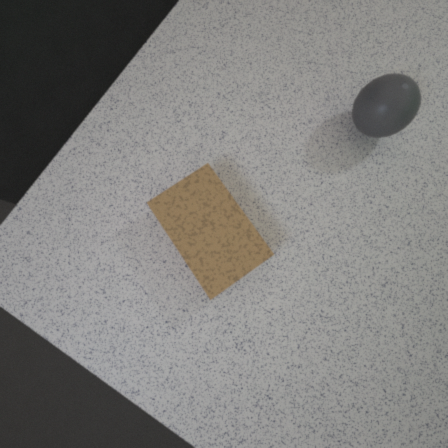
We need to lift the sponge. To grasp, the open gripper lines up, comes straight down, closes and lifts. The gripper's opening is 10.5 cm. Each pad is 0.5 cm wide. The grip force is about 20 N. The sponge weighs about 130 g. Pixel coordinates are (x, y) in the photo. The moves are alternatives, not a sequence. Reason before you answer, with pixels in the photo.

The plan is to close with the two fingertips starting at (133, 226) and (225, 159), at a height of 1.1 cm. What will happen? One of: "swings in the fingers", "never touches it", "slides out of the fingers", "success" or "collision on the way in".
Way in: clear.
The fingers overlap it by 1.6 cm from their tips.
Width at the pads: 6.2 cm
Once gripped, the pads press on it head-on.
Weight: about 130 g
Center of mass: (210, 230), 4.8 cm horizontally from the middle of where it's gripped
The pads can hold that.
Answer: success

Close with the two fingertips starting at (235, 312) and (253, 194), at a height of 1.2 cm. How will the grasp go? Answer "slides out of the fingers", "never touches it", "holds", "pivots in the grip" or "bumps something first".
Way in: clear.
The fingers overlap it by 1.5 cm from their tips.
They meet a corner or a slope.
That's too steep for friction to hold.
Answer: slides out of the fingers

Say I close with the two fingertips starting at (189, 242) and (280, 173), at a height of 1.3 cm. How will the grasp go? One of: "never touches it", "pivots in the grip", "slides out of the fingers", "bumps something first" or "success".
Way in: a finger hits the sponge at (184, 238).
Answer: bumps something first

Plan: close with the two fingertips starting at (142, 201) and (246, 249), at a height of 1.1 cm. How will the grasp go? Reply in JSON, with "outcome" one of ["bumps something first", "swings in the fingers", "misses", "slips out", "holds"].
Way in: a finger hits the sponge at (247, 252).
Answer: {"outcome": "bumps something first"}

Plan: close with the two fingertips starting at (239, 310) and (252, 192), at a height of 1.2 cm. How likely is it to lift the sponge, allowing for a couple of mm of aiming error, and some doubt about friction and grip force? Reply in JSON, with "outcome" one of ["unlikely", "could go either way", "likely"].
Way in: clear.
The fingers overlap it by 1.5 cm from their tips.
They meet a corner or a slope.
That's too steep for friction to hold.
Answer: {"outcome": "unlikely"}
